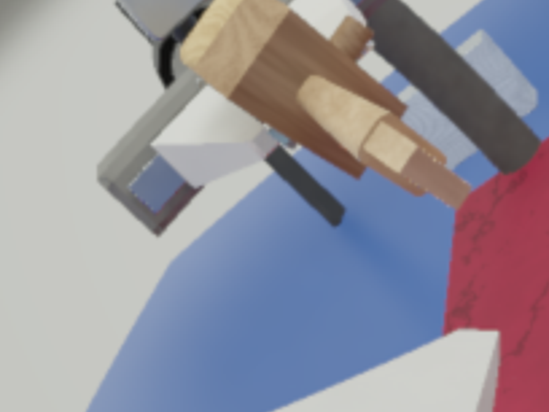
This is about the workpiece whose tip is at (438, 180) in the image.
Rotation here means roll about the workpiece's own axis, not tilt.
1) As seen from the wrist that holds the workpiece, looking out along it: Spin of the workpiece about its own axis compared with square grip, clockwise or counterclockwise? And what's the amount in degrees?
12 deg clockwise

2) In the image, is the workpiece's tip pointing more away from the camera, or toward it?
toward

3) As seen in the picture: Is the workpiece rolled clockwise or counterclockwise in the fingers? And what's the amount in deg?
12 deg counterclockwise

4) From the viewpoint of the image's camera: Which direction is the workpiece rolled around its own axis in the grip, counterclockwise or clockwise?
counterclockwise

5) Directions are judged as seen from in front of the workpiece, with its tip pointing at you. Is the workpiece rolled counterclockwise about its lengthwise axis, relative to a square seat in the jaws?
yes
